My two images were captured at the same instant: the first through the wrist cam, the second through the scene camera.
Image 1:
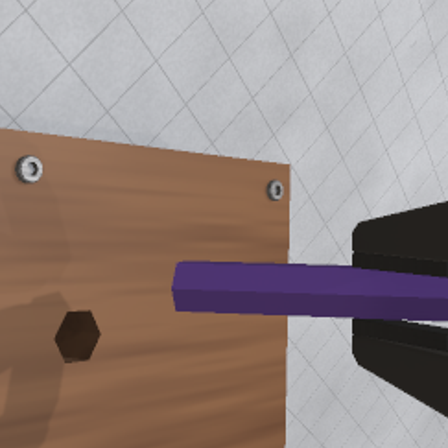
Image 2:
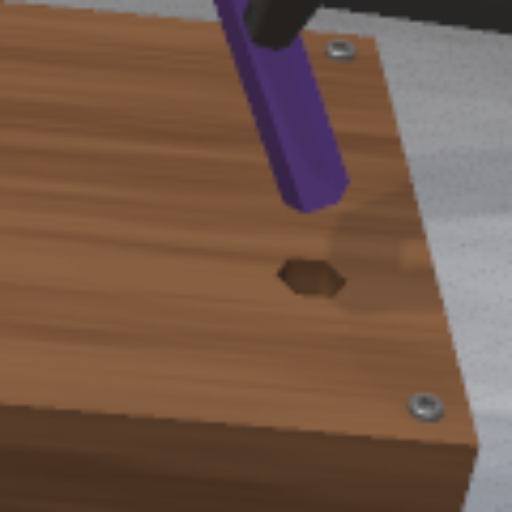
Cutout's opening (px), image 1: (78,336)
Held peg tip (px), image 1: (180,285)
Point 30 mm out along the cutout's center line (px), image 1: (226,353)
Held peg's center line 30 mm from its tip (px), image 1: (388,292)
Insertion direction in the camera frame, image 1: [-0.82, 0.02, 0.58]
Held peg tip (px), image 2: (316,192)
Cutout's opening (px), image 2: (311,277)
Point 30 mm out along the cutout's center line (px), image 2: (360,65)
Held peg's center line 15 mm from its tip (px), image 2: (280,88)
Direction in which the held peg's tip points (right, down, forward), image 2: [0.33, 0.79, 0.51]
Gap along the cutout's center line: 17.5 mm
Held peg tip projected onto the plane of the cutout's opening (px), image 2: (288,316)
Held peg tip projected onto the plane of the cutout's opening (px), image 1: (99,280)
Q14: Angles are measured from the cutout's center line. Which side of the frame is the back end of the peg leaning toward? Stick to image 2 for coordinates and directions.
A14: Left
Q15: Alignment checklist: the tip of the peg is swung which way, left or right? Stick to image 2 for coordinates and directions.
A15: right
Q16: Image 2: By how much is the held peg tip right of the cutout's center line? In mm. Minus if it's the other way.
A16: -1.6
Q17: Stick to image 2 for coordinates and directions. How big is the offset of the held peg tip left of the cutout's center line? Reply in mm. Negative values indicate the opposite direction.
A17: 1.6
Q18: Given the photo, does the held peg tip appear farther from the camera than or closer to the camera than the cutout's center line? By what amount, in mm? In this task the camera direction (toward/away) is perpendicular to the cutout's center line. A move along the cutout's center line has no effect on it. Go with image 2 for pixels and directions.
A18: Closer, 8.9 mm
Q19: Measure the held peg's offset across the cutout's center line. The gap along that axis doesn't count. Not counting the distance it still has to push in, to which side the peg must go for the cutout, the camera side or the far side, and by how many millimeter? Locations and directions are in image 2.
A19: To the far side, 8.9 mm.
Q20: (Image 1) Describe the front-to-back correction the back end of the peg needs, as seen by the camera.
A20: Leaning toward the camera
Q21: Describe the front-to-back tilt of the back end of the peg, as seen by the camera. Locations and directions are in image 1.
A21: Leaning away from the camera
